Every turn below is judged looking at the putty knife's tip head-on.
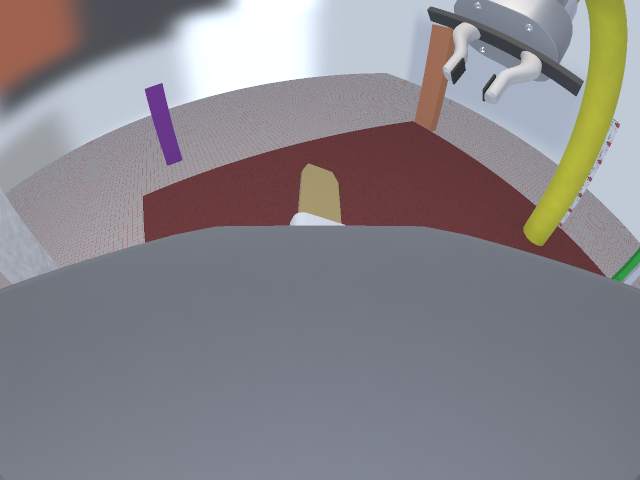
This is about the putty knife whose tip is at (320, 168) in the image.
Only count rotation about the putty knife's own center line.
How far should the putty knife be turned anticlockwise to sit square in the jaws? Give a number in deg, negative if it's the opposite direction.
-24.4

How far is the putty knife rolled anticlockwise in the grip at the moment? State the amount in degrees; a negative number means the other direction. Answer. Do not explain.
+24.4

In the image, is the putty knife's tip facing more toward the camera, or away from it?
away
